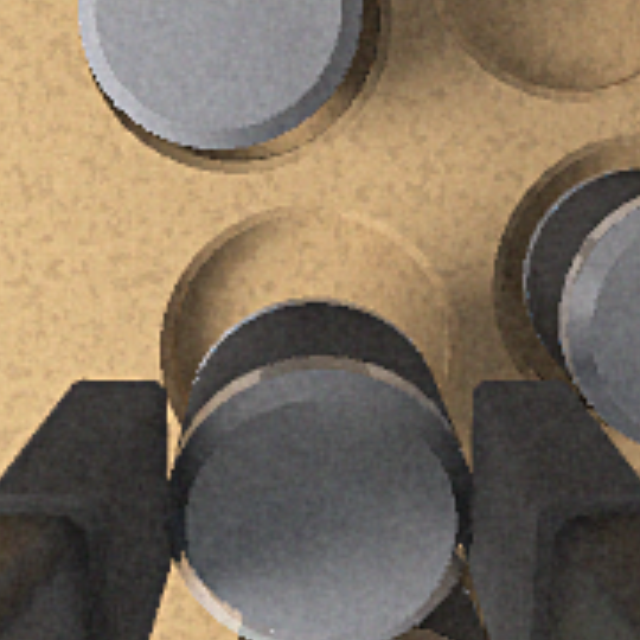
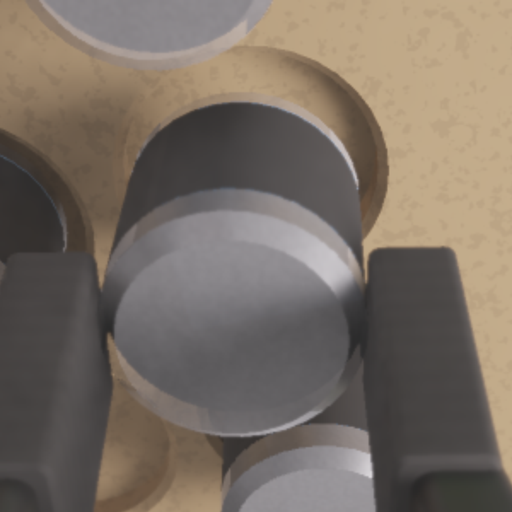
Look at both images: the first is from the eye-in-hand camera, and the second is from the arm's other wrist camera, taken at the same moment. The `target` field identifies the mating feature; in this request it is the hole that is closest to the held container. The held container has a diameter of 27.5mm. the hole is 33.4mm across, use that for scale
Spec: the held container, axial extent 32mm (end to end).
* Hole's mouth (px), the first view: (310, 355)
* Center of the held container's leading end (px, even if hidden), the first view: (314, 413)
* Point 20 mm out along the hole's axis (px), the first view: (308, 398)
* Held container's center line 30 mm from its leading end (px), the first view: (321, 520)
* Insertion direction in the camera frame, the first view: [0.00, -0.17, 0.99]
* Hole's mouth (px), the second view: (251, 177)
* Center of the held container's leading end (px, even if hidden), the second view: (245, 192)
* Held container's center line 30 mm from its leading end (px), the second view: (232, 332)
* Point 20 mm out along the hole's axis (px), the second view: (249, 262)
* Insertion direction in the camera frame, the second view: [-0.02, -0.64, 0.77]
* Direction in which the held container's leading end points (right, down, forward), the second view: [0.01, -0.61, 0.79]
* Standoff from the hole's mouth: 11.0 mm
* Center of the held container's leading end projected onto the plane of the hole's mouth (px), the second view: (246, 149)
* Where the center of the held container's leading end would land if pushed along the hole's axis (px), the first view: (314, 388)
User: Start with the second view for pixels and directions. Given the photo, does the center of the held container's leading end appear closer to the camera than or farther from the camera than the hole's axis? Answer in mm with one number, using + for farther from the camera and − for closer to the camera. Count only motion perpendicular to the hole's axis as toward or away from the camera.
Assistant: -4.1
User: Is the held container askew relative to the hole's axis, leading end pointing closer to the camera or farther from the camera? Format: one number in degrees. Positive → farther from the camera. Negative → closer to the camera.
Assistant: 2
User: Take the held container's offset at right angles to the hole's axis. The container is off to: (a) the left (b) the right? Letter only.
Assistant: a
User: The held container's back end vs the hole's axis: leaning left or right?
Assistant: Left
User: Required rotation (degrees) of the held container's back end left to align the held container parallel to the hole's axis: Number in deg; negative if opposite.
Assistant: -2
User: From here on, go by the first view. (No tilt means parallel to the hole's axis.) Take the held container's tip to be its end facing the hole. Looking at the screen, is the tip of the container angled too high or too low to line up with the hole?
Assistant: Too high
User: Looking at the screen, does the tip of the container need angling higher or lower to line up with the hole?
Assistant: Lower
